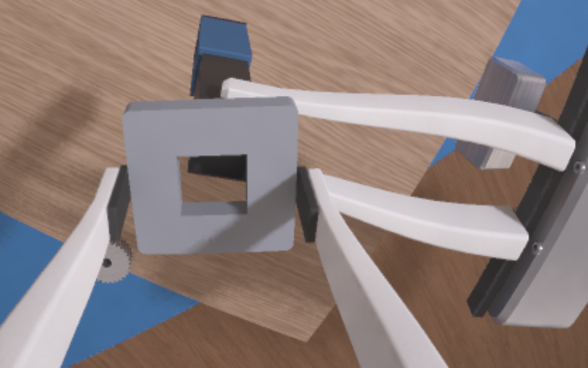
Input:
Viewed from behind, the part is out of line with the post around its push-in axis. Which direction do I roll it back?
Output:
Clockwise

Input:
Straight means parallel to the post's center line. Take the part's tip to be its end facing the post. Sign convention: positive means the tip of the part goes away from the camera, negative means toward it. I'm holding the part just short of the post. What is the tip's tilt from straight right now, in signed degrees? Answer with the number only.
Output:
3

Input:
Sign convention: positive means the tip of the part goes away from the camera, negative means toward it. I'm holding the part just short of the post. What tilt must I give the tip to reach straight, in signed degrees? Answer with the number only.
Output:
-3

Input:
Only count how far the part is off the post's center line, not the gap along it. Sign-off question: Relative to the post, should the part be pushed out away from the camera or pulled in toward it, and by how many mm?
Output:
In toward the camera, 1.8 mm

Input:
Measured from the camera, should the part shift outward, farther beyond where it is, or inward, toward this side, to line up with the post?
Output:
Inward

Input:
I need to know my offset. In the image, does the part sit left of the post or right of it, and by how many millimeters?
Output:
Left of it, 2.7 mm

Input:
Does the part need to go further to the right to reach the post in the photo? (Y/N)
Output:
Y

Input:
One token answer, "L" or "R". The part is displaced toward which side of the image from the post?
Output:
L

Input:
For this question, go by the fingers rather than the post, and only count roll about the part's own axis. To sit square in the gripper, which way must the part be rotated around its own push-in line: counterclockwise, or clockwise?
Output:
It must be rotated clockwise, by 2 degrees.

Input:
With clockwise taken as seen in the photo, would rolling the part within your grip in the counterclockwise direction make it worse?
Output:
Yes
